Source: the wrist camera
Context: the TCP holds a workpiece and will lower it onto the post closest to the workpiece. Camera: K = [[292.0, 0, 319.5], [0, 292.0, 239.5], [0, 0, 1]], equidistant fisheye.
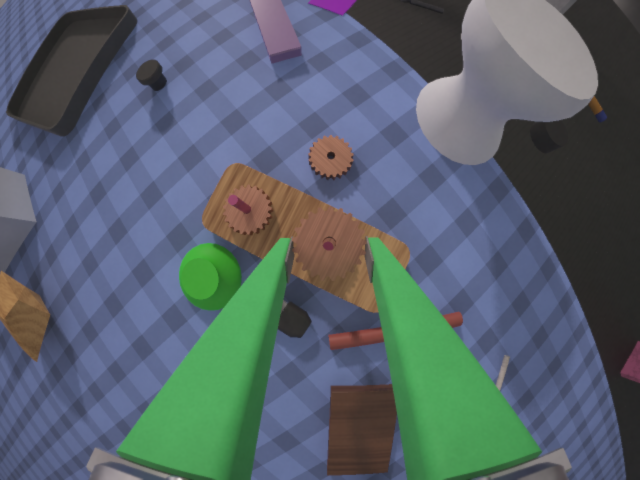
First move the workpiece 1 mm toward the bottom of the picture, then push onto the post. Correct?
No. Tilt the workpiece's tail end 2.4 degrees to the right, pivoting on its leading end. Then make that move, and slide it straight on.

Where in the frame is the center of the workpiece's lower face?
(329, 244)

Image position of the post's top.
(327, 247)

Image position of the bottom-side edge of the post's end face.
(327, 252)

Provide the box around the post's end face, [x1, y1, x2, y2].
[322, 241, 333, 252]

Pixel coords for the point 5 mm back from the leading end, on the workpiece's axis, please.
(329, 243)

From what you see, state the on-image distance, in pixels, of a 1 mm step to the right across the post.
2.1

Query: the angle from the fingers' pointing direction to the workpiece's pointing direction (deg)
29.3

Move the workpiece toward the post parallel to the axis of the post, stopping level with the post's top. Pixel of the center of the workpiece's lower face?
(327, 245)

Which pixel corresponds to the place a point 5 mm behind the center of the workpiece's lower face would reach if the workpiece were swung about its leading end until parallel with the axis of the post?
(329, 243)

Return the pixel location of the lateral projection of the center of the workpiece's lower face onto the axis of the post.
(329, 246)
